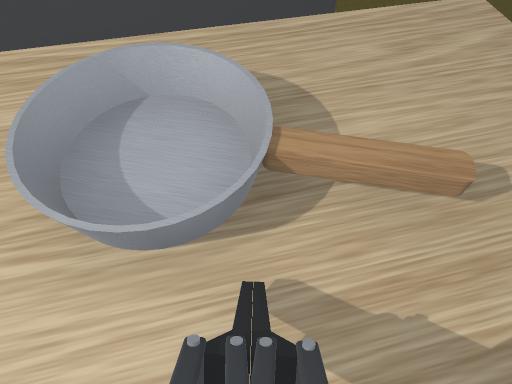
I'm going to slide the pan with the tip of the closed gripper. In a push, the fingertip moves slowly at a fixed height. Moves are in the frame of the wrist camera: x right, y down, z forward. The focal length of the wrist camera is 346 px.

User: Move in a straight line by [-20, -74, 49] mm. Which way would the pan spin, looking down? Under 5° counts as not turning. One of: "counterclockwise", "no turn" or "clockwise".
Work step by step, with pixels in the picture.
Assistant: The push goes from [252, 293] to [221, 155].
In the picture, it goes mostly up.
The center of mass is at [168, 149]. Projected to the push's height, it's at [169, 153].
The push's line passes right of the center of mass.
Pushing up, right of the center of mass, turns it counterclockwise.
Answer: counterclockwise
